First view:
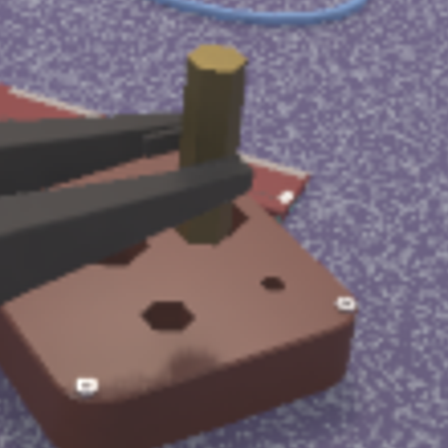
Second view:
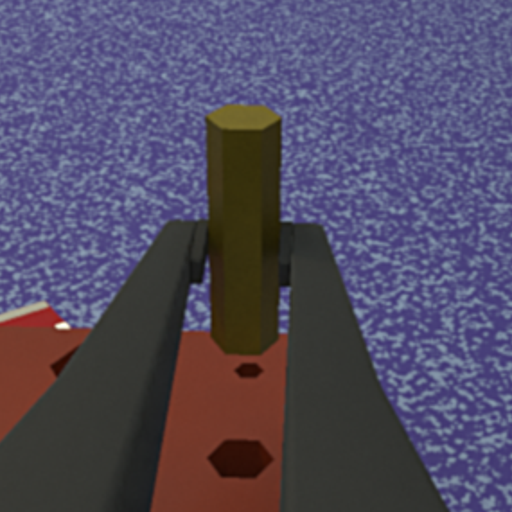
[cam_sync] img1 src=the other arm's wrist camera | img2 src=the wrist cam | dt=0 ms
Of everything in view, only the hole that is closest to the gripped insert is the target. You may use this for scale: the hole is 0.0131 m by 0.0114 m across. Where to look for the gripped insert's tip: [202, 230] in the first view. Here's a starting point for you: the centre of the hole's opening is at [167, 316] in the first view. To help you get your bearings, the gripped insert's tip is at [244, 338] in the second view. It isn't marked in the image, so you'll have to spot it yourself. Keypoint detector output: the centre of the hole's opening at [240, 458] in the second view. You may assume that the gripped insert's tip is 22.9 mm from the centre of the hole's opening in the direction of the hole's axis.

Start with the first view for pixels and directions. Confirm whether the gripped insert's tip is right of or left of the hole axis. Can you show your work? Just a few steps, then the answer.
Leading end at [202, 230], hole at [167, 316]
Gap along the axis ≈ 22.9 mm
Pushed straight in, it lands at [195, 309]
Its miss has a component of 26.6 px right
Scale that way ≈ 4.32 px/mm
Offset = 26.6 / 4.32 = 6.2 mm
So: Right
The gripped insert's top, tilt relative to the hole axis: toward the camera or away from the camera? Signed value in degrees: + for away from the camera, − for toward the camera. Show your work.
If it were straight, the gripped insert would be seen about 55° from end-on
It's seen about 55° from end-on
Its top leans 55 - 55 = 0°
So: 0
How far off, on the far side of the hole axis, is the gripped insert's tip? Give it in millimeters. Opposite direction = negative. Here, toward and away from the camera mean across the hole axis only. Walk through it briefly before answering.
The first view: leading end at [202, 230], hole at [167, 316]
The second view: leading end at [244, 338], hole at [240, 458]
Let g be the gap along the axis, d the offset away from the first view's camera, and s the offset to the right in the first view
s ≈ 6.2 mm
In the first view it looks 19.9 mm out along the axis: 0.78 g + 0.62 d - 0.01 s = 19.9
In the second view it looks 1.0 mm across the axis (right is positive): -0.81 d + 0.59 s = 1.0
Solving: g = 23.0 mm, d = 3.3 mm
So: 3.3
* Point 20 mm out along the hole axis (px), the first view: [173, 246]
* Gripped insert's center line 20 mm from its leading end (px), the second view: [244, 244]
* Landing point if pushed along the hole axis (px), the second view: [245, 435]
